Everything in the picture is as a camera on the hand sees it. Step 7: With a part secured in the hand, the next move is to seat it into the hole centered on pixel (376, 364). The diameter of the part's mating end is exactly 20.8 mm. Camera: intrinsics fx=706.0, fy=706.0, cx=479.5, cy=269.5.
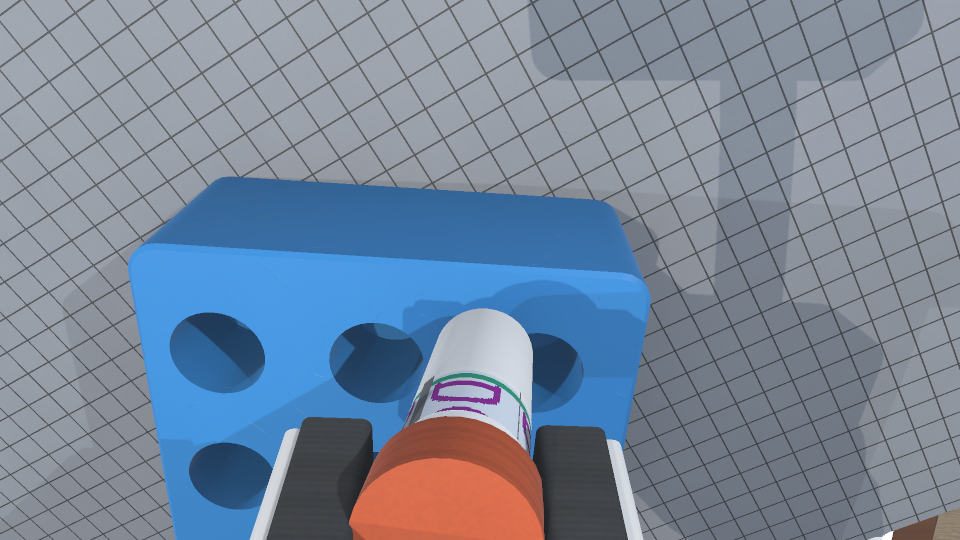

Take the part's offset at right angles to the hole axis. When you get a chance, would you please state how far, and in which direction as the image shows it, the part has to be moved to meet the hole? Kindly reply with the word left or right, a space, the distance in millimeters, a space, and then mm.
left 23.1 mm

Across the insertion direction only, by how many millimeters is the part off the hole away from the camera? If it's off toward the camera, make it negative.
-12.6 mm

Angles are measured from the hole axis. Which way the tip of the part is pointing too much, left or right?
It points too much to the right.

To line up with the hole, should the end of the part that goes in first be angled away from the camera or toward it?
toward

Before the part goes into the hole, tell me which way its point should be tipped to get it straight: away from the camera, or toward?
Toward

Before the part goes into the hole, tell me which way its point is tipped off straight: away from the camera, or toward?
Away
